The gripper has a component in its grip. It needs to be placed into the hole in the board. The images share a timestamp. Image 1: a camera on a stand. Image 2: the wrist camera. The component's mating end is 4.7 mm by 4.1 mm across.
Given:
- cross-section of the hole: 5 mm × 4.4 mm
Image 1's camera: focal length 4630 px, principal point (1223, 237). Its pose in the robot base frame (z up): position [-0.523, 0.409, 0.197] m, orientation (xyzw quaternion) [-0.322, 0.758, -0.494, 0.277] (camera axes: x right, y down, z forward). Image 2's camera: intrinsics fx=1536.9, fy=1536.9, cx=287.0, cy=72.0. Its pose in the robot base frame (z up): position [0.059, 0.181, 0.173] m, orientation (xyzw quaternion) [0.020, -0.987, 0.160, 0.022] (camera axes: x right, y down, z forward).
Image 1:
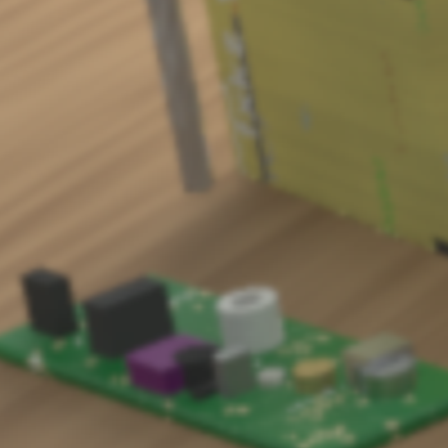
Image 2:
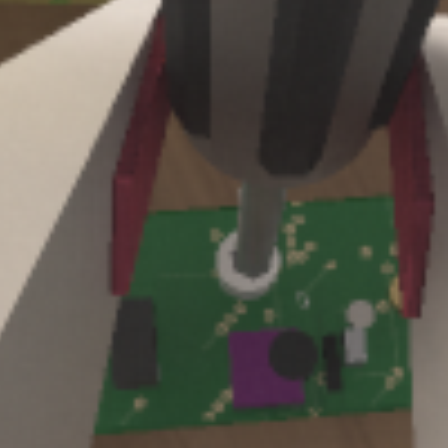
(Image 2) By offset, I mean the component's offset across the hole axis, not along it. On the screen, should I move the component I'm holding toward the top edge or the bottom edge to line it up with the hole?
top
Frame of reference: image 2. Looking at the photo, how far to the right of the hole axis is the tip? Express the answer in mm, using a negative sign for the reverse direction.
+0.2
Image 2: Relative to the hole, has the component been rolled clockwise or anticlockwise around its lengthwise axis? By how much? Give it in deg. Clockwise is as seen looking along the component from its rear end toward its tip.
Unclear from this view: somewhere between 29 deg clockwise and 2 deg anticlockwise. A closer look or another angle would help.
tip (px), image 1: (199, 188)
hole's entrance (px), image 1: (246, 300)
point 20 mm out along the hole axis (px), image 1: (221, 170)
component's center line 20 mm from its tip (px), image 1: (173, 54)
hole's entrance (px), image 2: (248, 259)
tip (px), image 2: (253, 261)
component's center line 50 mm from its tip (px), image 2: (268, 155)
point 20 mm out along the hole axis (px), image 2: (252, 227)
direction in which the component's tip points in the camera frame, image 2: [-0.05, 0.31, 0.95]
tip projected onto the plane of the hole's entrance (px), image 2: (249, 288)
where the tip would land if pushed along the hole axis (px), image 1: (222, 309)
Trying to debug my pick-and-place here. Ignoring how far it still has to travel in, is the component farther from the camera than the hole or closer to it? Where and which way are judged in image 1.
Closer
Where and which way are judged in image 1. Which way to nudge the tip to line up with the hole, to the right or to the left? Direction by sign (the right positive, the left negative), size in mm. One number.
+3.5
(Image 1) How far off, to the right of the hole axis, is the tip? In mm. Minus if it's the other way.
-3.5
